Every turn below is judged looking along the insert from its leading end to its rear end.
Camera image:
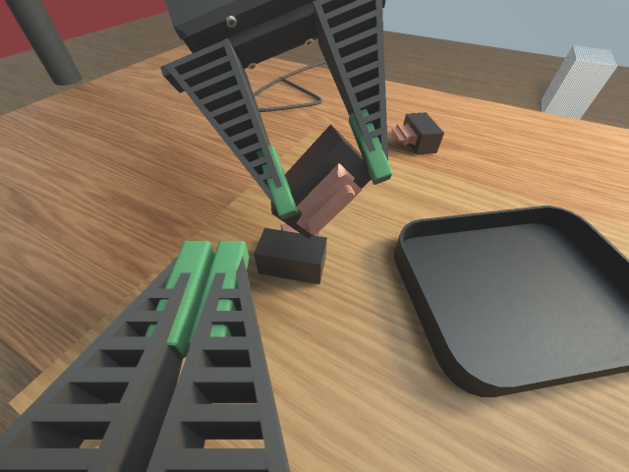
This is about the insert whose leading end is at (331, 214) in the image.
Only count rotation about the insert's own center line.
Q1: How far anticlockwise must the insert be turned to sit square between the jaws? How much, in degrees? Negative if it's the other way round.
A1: -27
